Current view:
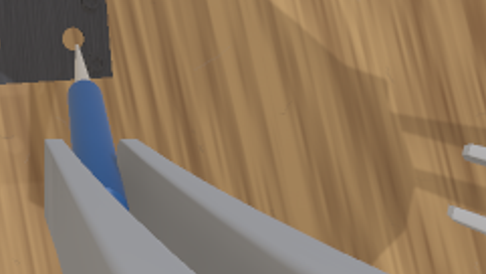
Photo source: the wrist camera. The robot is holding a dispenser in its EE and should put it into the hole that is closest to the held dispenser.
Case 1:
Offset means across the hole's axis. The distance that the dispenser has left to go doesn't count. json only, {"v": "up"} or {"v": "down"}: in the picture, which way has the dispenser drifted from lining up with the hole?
{"v": "down"}
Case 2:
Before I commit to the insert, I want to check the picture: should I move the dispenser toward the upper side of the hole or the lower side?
Move it toward the upper side in the picture.
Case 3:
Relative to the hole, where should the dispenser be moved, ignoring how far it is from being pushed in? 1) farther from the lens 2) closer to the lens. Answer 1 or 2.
1
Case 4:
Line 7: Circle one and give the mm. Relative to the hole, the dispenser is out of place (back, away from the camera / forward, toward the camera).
Forward, toward the camera, 1.9 mm
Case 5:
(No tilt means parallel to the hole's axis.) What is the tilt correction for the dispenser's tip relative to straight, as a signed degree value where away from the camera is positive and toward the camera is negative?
-12.2°
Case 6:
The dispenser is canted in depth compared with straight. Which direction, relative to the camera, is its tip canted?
Away from the camera
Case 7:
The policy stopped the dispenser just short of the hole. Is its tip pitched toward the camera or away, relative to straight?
Its tip is pitched away from the camera.
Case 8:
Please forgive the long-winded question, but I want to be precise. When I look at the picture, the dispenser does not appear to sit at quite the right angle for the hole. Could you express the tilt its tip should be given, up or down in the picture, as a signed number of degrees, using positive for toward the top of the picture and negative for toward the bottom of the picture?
-13.0°
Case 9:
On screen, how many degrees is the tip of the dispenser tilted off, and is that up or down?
13.0°, up
